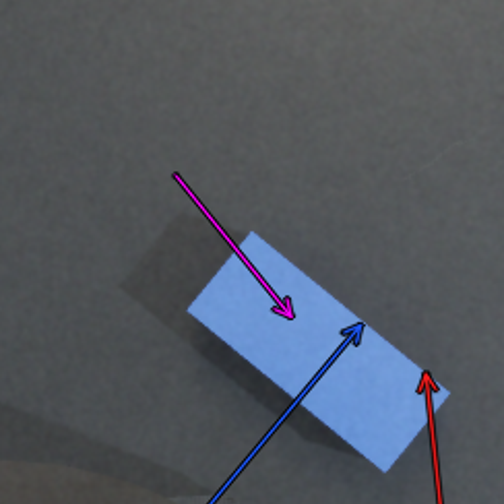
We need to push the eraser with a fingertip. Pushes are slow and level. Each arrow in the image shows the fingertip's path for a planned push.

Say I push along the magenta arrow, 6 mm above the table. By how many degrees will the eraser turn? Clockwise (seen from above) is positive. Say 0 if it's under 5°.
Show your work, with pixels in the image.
The push goes from (175, 175) to (291, 316).
In the image, it goes mostly down.
The center of mass is at (319, 351).
The push's line passes through the center of mass.
Pushing down, through the center of mass, slides it with almost no turn.
Answer: 0
